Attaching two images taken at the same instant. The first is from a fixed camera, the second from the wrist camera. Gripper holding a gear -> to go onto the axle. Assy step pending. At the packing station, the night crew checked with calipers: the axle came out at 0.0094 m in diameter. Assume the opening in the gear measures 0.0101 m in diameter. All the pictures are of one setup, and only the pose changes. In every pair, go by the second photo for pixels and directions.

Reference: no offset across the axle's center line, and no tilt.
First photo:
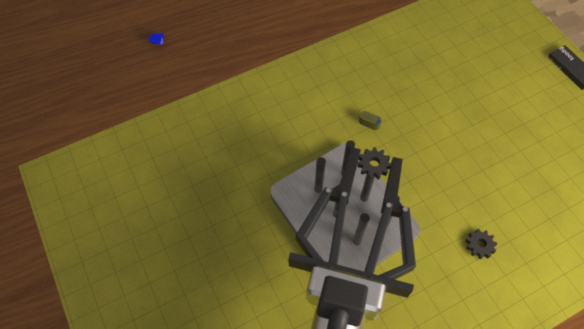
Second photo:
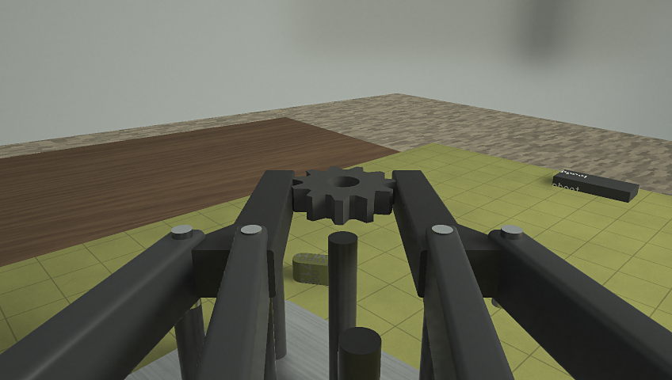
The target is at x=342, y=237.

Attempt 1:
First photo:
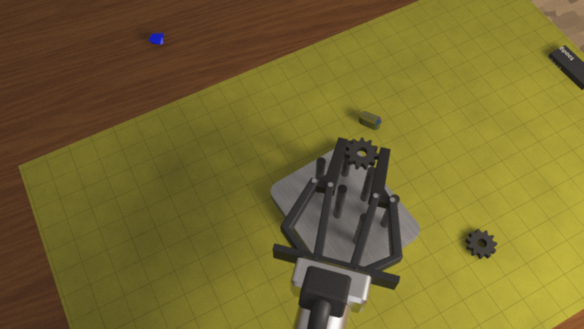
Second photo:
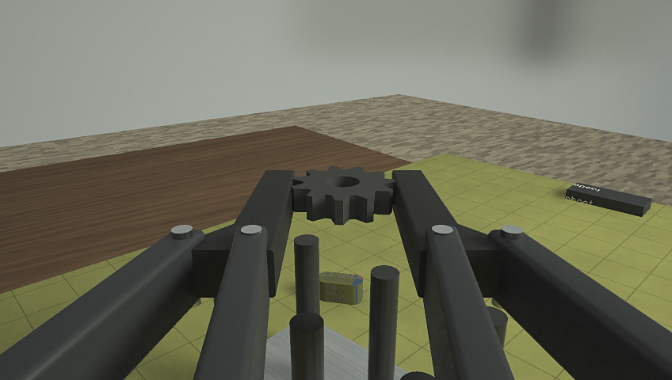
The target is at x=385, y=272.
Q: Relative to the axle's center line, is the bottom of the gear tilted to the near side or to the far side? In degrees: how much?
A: 0°
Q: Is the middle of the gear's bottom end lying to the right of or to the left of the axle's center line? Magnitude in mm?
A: left, 13.8 mm
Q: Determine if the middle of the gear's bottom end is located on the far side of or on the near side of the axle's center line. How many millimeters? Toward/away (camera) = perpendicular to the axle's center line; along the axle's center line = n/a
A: near side, 1.0 mm
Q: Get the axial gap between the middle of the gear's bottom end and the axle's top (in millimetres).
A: 24.1 mm

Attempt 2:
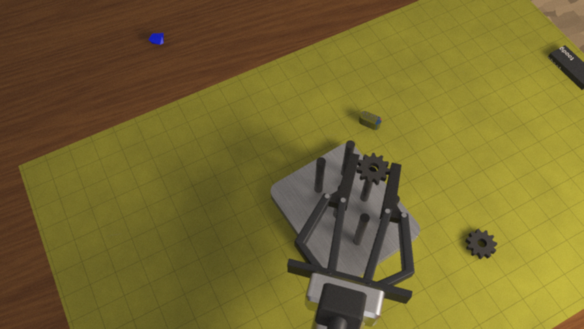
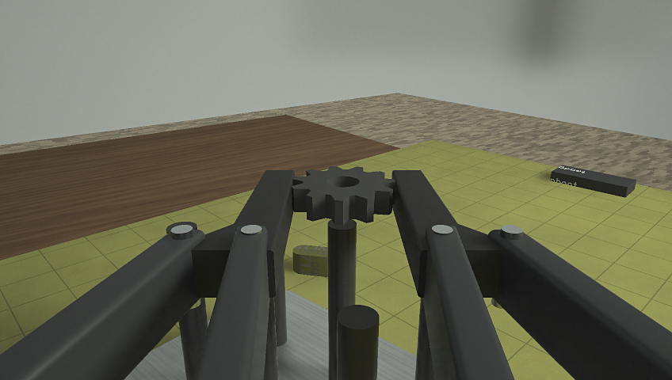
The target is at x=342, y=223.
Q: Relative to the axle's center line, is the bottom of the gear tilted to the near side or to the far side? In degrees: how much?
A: 0°
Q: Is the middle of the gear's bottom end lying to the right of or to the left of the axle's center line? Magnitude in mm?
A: right, 0.3 mm
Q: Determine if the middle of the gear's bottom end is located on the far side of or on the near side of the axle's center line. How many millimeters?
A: near side, 4.8 mm
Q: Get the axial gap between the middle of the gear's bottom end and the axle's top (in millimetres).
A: 8.7 mm

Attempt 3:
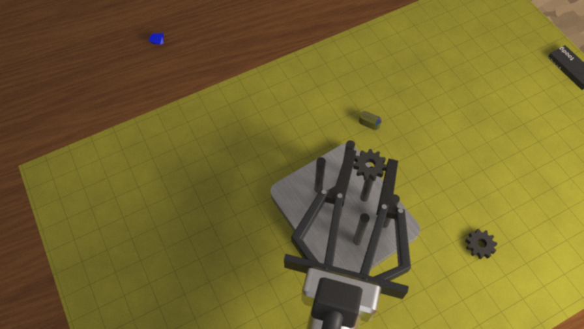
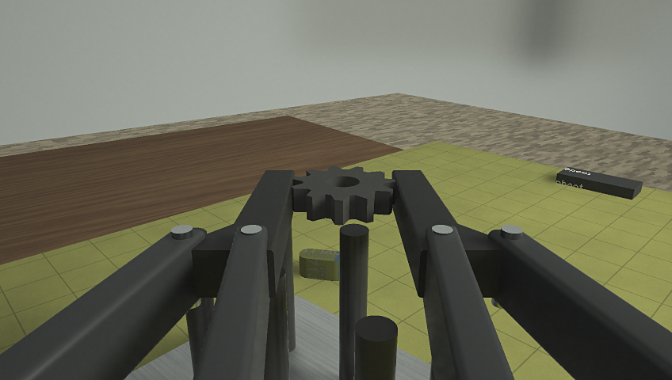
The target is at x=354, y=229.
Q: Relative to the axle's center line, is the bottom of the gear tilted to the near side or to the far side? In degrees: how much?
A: 0°
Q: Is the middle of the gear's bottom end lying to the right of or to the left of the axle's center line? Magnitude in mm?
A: left, 3.6 mm
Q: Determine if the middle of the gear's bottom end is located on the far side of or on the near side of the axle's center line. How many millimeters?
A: near side, 1.8 mm
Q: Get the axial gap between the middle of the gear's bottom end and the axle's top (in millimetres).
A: 9.6 mm

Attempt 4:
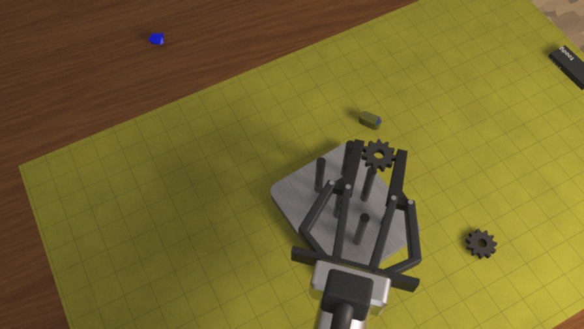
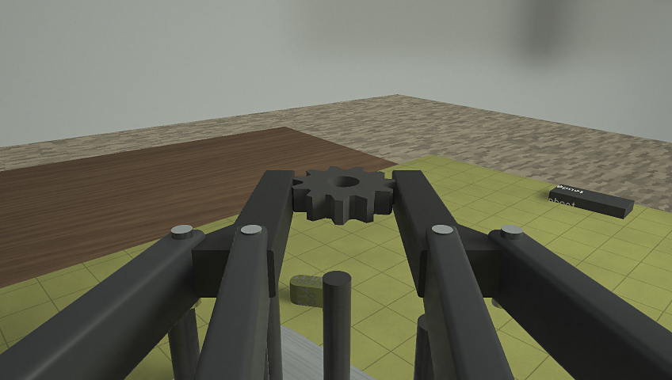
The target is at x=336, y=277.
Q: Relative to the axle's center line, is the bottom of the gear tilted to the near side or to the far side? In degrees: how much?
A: 0°
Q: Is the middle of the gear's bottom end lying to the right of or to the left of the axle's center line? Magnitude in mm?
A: right, 1.9 mm
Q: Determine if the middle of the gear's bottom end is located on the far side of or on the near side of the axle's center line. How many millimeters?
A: far side, 1.5 mm
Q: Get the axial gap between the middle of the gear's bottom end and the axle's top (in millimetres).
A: 25.2 mm
